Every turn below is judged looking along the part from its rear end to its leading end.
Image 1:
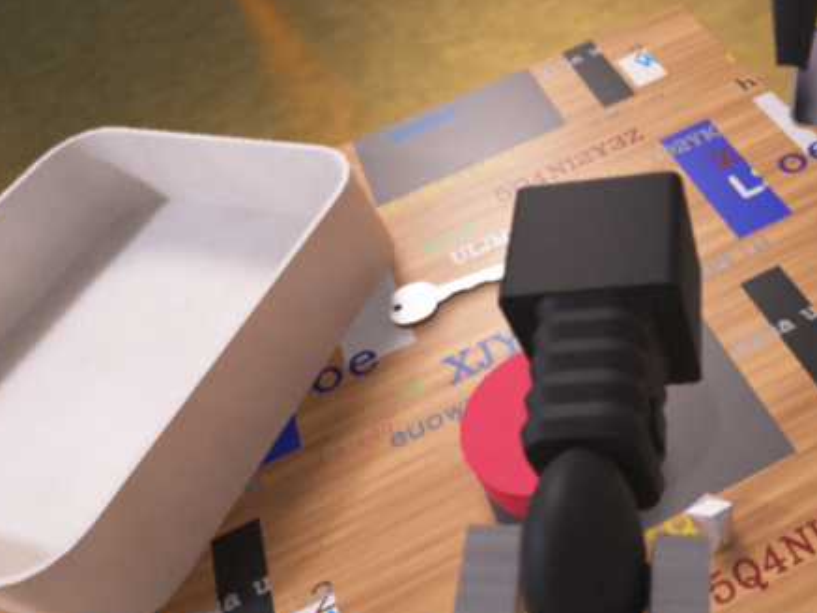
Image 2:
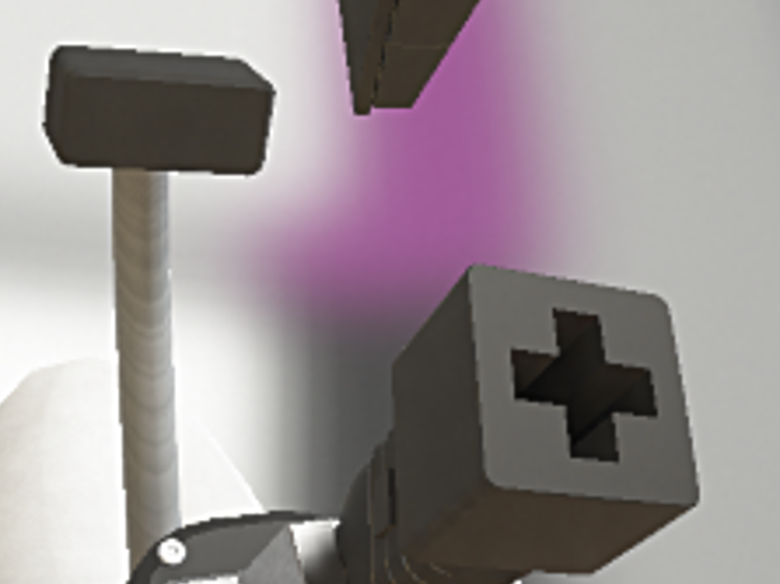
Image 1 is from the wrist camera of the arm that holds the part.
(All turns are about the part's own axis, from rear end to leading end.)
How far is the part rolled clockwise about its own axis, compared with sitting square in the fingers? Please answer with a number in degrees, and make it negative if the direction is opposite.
-13.9
